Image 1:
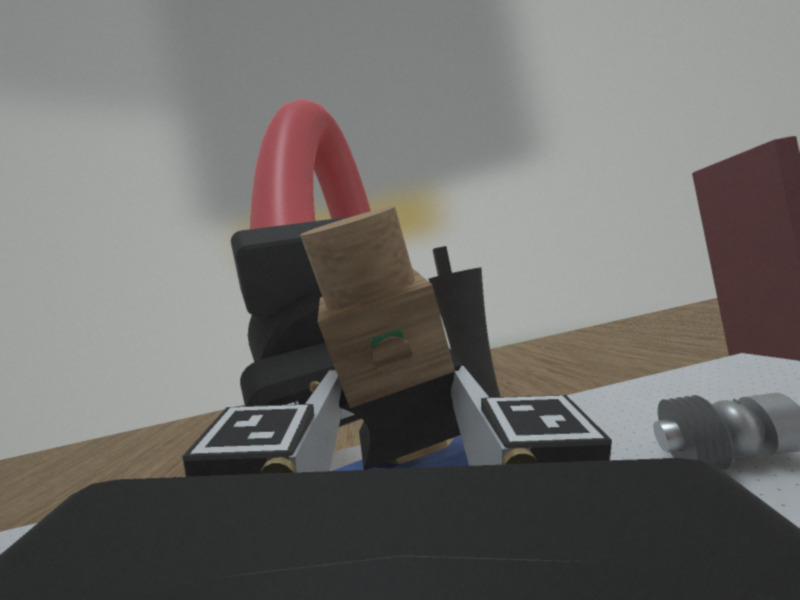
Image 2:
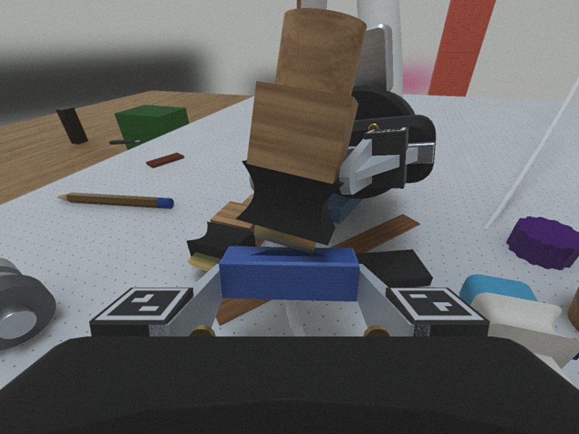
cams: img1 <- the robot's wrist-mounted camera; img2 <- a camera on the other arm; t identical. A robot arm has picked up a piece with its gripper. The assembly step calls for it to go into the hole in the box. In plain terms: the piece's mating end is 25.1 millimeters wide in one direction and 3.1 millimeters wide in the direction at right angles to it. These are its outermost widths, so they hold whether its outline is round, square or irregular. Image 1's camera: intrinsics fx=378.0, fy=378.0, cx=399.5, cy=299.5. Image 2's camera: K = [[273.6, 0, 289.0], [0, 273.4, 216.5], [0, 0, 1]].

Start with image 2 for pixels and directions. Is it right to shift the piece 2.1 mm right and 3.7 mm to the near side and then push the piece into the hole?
No. Swing the piece's back end 10° left, pivoting on its tip. Turn it 14° counterclockwise, as seen from its back end. Then make that move, and guide it straight in.
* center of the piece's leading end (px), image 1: [422, 452]
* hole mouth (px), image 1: [411, 454]
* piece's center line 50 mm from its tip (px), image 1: [376, 310]
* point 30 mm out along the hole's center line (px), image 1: [401, 369]
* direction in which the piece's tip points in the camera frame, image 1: [0.27, 0.92, 0.30]
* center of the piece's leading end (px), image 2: [283, 243]
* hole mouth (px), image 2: [289, 253]
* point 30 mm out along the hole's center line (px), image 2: [288, 176]
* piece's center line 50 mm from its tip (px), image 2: [308, 111]
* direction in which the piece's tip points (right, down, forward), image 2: [-0.17, 0.92, 0.34]
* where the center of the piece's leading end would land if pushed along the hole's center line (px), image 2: [283, 248]
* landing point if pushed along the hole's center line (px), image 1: [423, 458]
